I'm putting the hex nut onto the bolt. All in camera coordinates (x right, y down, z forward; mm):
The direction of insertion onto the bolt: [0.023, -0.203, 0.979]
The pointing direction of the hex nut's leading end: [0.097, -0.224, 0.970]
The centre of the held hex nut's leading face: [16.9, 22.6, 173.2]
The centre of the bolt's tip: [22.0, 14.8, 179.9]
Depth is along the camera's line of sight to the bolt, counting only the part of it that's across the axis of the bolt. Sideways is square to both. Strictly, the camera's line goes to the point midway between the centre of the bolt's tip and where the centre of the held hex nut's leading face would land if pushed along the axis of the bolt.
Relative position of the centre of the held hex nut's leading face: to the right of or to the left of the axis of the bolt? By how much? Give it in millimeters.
6.5 mm left
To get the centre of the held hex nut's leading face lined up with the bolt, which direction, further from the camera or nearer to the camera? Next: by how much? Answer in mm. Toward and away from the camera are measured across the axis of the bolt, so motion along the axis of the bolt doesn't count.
4.6 mm nearer
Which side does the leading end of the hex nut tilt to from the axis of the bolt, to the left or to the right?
right
